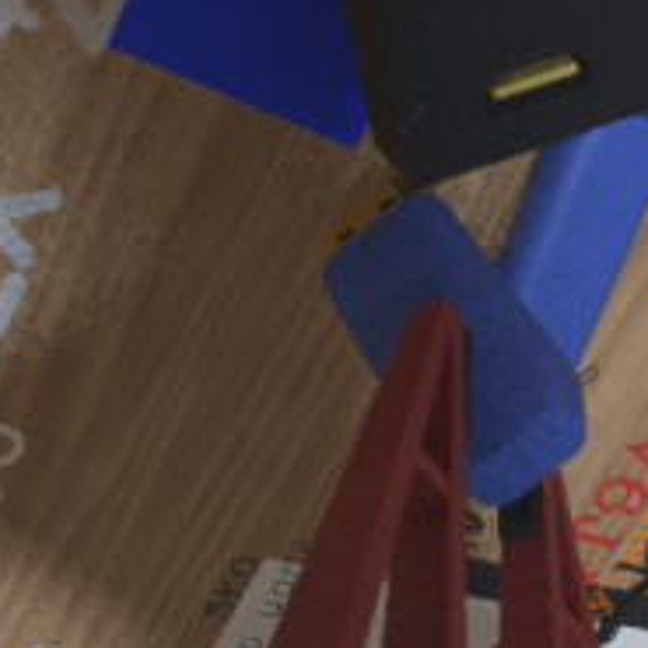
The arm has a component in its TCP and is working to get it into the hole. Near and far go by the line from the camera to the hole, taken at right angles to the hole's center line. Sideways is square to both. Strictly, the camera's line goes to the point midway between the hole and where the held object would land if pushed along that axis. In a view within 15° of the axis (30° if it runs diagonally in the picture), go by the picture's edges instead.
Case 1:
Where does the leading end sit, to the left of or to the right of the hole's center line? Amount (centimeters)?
2.64 cm left
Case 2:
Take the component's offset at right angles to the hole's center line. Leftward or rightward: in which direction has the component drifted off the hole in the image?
Leftward
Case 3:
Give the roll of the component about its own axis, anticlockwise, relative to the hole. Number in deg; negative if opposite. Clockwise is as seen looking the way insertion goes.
+22
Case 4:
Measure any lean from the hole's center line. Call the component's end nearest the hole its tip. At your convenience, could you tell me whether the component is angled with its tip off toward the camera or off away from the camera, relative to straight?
Toward
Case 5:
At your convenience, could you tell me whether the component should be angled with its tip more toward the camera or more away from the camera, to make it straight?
Away
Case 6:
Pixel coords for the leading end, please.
[365, 214]
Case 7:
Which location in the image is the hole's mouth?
[539, 83]
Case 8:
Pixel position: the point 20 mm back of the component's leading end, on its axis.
[422, 300]
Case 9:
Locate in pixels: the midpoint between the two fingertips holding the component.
[484, 377]
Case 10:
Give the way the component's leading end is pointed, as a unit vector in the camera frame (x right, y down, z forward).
[-0.38, -0.58, 0.72]
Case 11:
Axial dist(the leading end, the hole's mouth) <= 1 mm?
Yes
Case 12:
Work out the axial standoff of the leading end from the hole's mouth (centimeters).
0.04
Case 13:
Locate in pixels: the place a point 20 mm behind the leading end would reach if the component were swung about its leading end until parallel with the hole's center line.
[421, 292]
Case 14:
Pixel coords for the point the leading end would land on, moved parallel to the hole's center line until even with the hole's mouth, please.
[364, 212]
